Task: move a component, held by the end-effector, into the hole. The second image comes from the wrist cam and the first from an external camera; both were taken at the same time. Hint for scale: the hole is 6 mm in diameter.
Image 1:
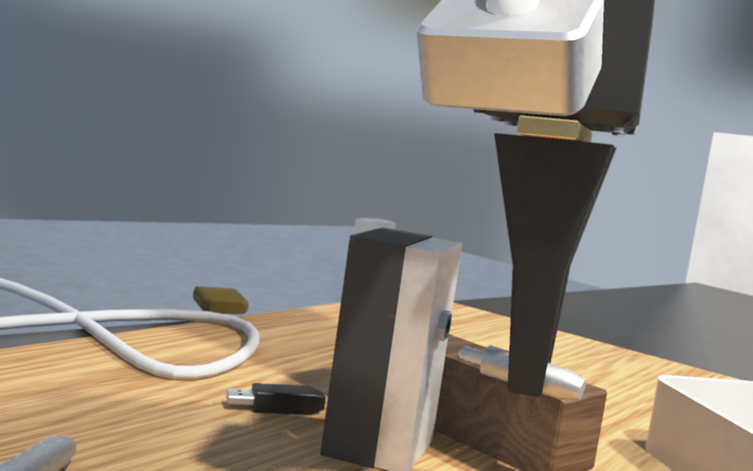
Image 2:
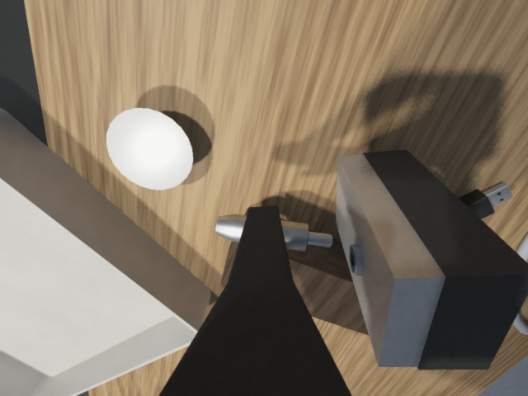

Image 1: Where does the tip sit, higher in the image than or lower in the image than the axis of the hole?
lower
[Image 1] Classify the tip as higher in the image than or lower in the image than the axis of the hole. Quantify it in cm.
lower, 0.88 cm
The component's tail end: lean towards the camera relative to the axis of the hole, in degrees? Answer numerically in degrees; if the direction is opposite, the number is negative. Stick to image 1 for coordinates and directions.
11
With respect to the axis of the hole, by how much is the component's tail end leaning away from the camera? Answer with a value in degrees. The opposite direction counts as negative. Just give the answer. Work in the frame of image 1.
-11
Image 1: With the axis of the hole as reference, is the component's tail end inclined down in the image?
yes
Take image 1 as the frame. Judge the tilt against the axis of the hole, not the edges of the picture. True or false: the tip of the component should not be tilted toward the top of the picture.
True
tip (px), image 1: x=460, y=351
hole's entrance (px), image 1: x=448, y=326
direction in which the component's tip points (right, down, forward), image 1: [-0.86, -0.22, 0.45]
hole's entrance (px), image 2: x=352, y=259
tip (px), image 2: x=331, y=241
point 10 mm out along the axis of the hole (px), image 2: x=327, y=260
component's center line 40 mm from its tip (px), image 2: x=239, y=228
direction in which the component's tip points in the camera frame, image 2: [0.99, 0.14, -0.03]
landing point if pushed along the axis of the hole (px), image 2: x=348, y=240
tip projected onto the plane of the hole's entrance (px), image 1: x=443, y=347
